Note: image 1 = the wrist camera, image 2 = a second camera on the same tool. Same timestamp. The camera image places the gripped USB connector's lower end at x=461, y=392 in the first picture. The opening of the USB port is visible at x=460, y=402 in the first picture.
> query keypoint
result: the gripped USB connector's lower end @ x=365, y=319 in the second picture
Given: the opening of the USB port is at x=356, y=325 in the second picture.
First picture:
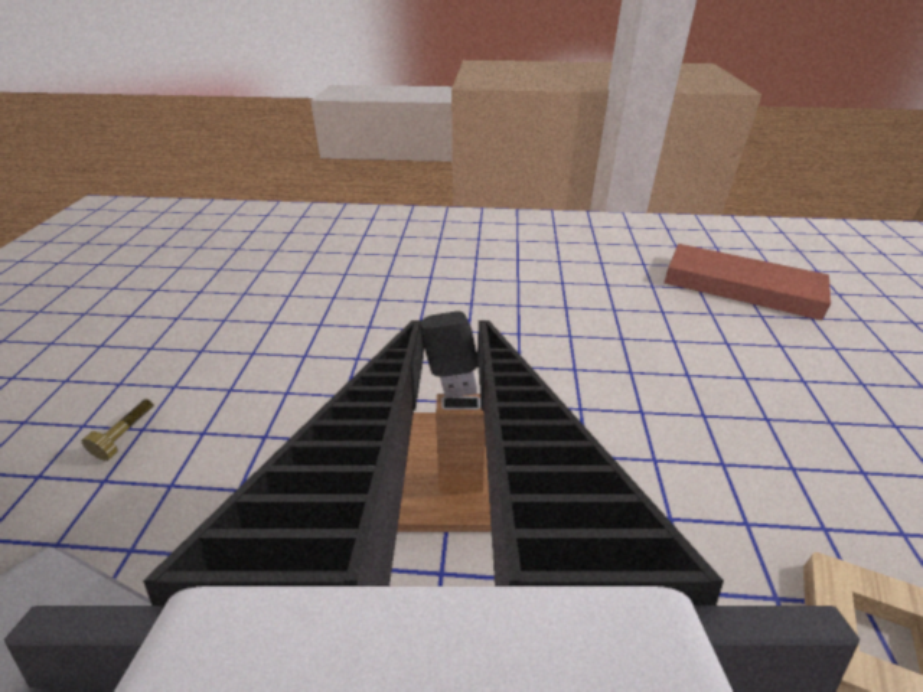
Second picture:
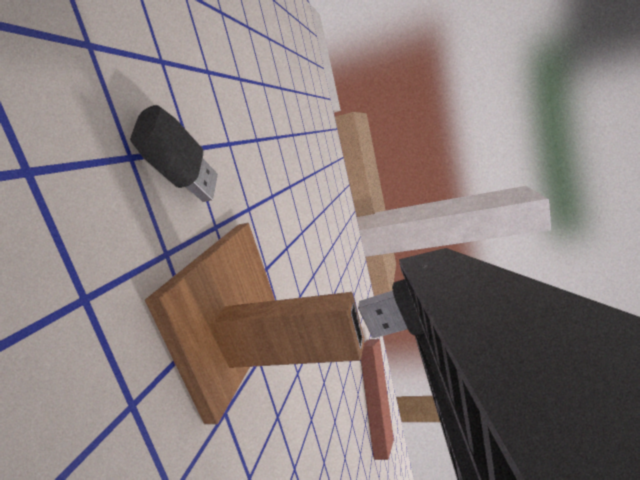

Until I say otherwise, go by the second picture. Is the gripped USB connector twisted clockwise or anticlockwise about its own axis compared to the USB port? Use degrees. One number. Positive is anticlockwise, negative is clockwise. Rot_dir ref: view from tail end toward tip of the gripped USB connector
0.0
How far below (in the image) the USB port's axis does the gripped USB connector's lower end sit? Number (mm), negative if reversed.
-1.5
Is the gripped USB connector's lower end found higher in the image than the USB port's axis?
yes
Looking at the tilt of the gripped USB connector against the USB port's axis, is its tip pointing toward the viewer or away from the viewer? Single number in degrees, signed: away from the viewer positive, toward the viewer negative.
+3.5
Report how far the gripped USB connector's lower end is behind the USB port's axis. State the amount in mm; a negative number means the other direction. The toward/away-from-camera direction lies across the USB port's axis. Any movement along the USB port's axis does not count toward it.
+2.5
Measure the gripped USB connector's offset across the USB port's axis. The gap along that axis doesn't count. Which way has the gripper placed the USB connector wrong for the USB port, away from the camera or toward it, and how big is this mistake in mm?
Away from the camera, 2.5 mm.
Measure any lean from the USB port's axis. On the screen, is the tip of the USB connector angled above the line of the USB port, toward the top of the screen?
No
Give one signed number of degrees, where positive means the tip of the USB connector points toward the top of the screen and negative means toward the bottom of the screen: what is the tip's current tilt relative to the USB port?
-10.5
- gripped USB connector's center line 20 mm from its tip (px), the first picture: x=450, y=349
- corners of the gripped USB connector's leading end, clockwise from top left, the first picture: x=445, y=391, x=477, y=386, x=477, y=394, x=445, y=399
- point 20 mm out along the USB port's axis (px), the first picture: x=460, y=361
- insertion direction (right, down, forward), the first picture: [0.00, 0.78, 0.62]
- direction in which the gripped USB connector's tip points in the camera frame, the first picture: [0.19, 0.80, 0.57]
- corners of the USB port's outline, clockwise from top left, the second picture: x=353, y=303, x=362, y=337, x=360, y=347, x=351, y=312
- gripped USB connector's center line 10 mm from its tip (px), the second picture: x=395, y=311
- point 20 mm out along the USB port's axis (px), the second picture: x=422, y=319
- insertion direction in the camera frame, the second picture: [-0.94, 0.15, 0.30]
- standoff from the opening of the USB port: 2.4 mm
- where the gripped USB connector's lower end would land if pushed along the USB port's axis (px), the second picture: x=358, y=320
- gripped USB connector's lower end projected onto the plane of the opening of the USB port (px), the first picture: x=461, y=397
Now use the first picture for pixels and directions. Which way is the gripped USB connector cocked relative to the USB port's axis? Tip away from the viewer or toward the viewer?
toward
